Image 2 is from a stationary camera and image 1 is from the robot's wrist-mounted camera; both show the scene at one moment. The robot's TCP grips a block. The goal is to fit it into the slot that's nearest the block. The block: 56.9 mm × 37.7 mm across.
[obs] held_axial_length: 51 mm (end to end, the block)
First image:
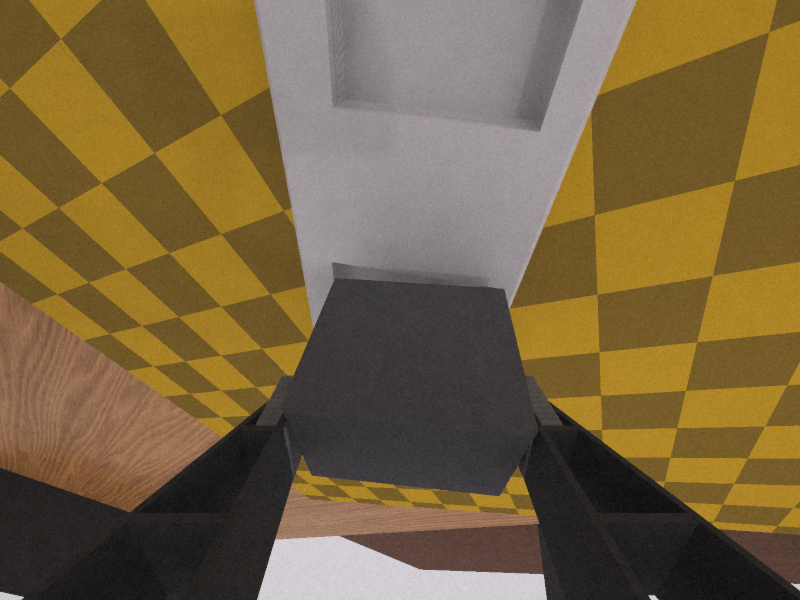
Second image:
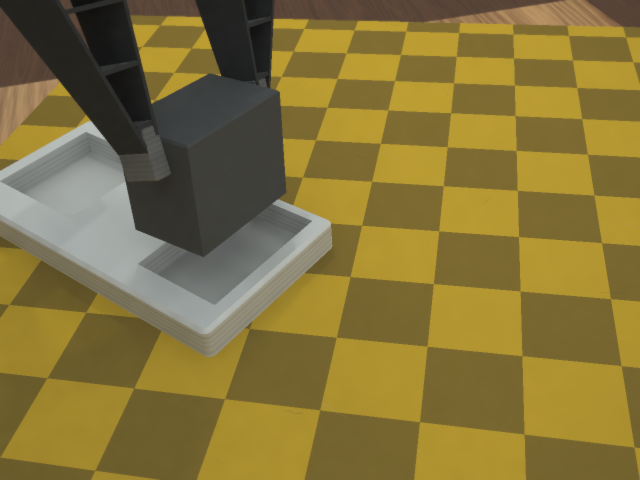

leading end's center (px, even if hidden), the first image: [416, 321]
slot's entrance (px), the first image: [409, 317]
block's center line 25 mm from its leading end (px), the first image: [411, 376]
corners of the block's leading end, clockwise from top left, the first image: [338, 278], [500, 288], [481, 357], [349, 347]
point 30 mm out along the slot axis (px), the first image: [396, 376]
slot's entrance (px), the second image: [227, 241]
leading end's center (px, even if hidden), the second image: [213, 212]
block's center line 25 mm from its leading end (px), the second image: [206, 162]
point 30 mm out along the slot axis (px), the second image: [217, 185]
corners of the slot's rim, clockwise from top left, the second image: [137, 263], [237, 189], [312, 220], [214, 305]
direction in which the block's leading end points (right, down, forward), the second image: [0.03, 0.82, 0.58]
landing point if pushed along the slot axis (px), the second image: [217, 230]
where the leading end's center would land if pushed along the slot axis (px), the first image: [419, 303]
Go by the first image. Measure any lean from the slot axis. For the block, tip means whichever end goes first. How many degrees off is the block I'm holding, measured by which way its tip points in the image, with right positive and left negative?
-4°
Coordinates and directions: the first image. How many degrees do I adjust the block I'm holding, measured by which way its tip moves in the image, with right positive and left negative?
4°
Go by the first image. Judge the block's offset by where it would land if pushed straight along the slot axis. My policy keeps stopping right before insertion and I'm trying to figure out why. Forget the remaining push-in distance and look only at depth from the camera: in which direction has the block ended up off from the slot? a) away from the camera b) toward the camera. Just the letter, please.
b
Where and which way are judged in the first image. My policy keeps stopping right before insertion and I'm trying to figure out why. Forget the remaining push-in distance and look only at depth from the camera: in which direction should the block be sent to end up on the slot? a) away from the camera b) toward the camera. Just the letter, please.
a
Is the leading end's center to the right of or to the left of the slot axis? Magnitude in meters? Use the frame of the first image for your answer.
0.0028 m right
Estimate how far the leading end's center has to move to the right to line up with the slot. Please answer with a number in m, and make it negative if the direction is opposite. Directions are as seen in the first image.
-0.0028
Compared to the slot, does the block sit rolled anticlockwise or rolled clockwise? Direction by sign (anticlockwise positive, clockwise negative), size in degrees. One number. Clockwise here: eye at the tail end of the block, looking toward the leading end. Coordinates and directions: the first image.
4
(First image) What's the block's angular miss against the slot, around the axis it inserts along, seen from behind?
4 degrees counterclockwise
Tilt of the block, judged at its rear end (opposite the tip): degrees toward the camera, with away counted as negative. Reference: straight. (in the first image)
2°
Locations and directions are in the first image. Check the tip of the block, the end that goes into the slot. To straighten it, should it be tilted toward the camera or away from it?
Toward the camera
